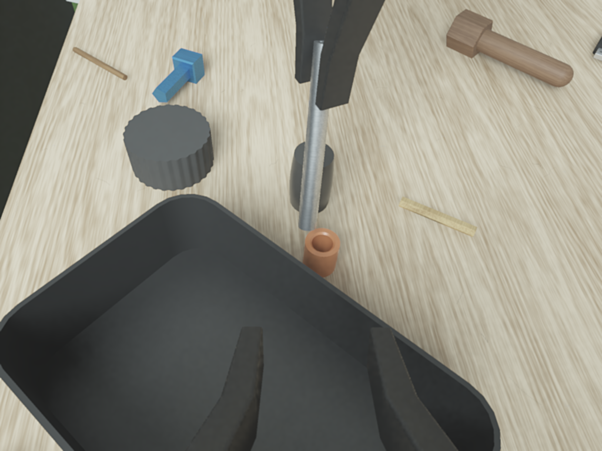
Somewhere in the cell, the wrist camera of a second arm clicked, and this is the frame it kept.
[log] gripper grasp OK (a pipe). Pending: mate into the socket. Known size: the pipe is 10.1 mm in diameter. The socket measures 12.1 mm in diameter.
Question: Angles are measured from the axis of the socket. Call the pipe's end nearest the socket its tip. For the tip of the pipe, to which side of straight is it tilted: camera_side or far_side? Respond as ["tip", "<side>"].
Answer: ["tip", "camera_side"]
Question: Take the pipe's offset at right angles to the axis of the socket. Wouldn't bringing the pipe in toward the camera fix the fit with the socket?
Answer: Yes
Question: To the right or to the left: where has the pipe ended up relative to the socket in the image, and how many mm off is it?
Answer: To the left, 9.7 mm
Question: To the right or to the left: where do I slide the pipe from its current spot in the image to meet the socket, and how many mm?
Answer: To the right, 9.7 mm
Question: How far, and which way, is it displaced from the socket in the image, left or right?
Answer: 9.7 mm left
